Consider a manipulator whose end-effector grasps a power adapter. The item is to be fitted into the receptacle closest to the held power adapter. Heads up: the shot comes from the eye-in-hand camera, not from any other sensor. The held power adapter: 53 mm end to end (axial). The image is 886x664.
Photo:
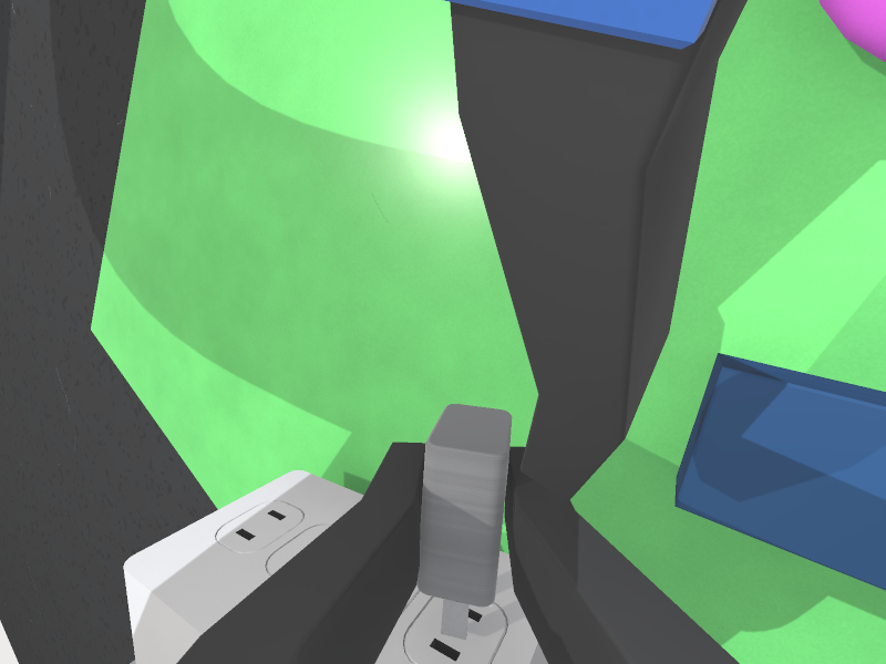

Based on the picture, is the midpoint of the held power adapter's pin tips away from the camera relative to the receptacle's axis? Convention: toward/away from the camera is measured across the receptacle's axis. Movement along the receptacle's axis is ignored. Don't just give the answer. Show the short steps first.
Tip at [457, 615], receptacle at [457, 630]
Gap along the axis ≈ 1.6 mm
Pushed straight in, it lands at [457, 620]
Its miss has a component of 9.5 px away from the camera
Scale that way ≈ 3.34 px/mm
Offset = 9.5 / 3.34 = 2.8 mm
Answer: yes
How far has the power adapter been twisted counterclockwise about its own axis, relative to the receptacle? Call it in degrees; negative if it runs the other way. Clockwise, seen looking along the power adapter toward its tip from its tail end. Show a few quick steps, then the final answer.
Across its tip, its midline runs from [445, 612] to [469, 617]
Matched to the receptacle, that would run from [447, 609] to [468, 621]
So it's rolled about 19° counterclockwise
Answer: 19
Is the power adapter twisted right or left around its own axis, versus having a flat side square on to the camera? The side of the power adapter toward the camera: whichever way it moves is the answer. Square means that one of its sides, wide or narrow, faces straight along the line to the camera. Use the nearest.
left
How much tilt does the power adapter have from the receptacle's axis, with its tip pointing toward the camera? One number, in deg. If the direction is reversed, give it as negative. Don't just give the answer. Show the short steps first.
Tip at [457, 615]
50 mm back along its center line: [472, 435]
If it were straight, that would be at [465, 437]
The difference has a component of 2.4 px away from the camera
At about 1.77 px/mm, that's 2.4 / 1.77 = 1.4 mm
Its tail end leans asin(1.4 / 50) = 2° that way, so its tip points toward the camera
Answer: 2
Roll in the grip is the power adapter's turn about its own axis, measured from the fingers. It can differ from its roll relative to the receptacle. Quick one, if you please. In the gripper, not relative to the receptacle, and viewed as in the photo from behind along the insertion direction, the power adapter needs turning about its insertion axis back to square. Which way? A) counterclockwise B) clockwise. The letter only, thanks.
A
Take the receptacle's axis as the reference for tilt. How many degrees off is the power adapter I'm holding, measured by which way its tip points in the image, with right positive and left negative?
-2°
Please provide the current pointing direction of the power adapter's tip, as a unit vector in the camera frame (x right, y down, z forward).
[-0.06, 0.98, 0.17]
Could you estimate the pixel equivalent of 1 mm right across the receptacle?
3.9
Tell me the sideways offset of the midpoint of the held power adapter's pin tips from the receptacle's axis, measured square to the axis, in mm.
2.8 mm
